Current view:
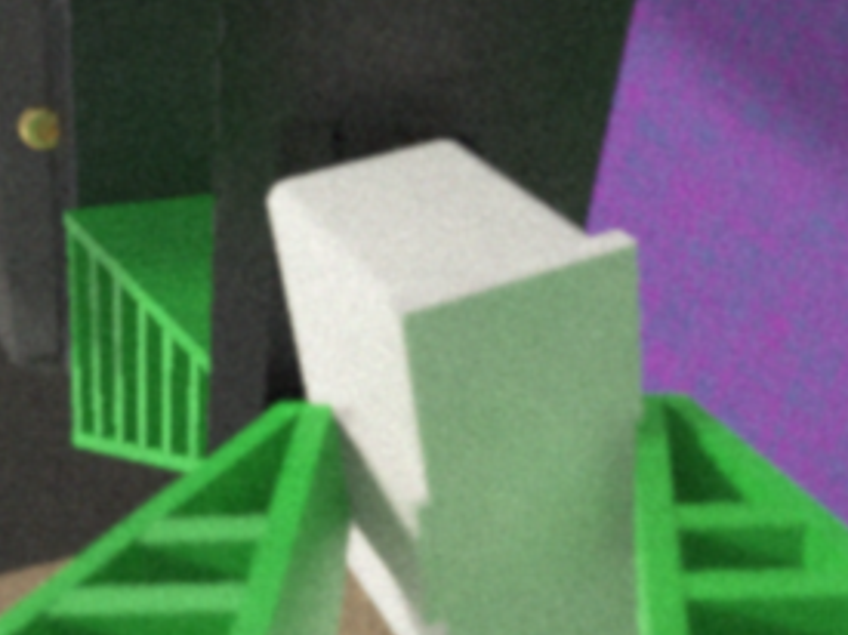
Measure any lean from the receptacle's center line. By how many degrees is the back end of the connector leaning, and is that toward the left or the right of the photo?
19.3°, toward the right.
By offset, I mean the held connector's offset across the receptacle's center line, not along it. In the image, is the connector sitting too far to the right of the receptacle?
Yes
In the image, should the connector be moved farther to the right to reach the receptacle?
No
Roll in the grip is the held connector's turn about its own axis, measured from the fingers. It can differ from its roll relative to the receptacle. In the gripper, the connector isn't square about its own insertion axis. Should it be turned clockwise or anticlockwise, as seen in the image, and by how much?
clockwise, 1.8°
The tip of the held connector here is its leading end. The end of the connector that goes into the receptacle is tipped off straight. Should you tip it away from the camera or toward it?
toward
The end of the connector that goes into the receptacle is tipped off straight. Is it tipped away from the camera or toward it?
away
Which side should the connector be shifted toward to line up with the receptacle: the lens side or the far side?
the far side
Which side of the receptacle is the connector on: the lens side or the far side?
the lens side
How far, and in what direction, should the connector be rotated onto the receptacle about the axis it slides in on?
13.3 degrees clockwise
